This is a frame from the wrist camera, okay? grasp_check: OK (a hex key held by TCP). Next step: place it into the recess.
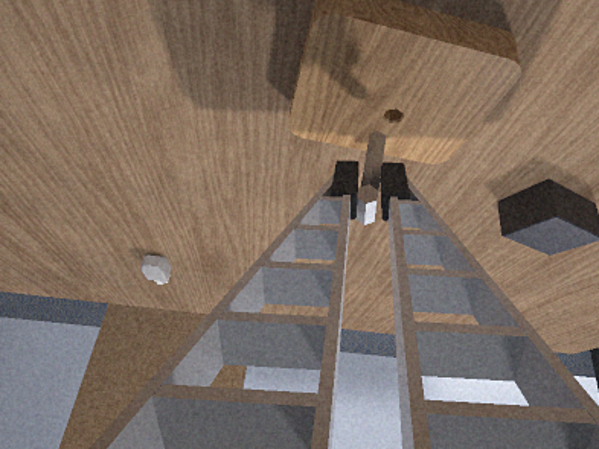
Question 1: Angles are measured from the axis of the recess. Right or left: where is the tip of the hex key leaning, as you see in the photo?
right
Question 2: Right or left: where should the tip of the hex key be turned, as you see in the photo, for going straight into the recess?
left
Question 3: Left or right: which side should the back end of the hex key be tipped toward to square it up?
Right
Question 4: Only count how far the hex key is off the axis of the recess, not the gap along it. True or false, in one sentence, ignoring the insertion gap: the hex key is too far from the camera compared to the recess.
False, it is not too far from the camera.
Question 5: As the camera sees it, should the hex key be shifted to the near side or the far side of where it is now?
the far side
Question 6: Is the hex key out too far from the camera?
No
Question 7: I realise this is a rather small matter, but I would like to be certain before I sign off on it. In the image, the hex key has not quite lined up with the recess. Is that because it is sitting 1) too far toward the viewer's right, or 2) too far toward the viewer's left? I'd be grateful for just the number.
2
